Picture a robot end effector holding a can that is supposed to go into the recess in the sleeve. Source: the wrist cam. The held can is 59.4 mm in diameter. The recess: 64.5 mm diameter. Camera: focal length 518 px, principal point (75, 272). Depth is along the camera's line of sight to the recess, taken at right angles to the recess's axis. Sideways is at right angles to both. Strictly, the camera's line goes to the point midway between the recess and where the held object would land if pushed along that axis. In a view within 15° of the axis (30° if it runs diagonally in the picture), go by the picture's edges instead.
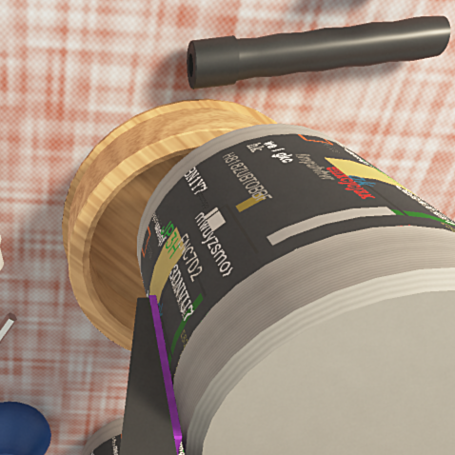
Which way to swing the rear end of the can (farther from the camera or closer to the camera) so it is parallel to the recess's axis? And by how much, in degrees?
0°

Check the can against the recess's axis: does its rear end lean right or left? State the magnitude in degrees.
Right, 1°

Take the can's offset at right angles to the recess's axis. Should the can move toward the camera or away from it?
away

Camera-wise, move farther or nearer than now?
Farther

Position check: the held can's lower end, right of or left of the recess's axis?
Right

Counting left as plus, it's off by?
-14.5 mm
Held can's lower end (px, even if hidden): (249, 235)
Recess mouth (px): (201, 261)
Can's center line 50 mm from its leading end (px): (335, 366)
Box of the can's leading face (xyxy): [144, 130, 359, 320]
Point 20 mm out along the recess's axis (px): (218, 301)
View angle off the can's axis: 34°
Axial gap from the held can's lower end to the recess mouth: 8.5 mm
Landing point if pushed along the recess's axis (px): (240, 221)
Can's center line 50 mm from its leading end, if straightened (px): (332, 366)
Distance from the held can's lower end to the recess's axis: 15.8 mm
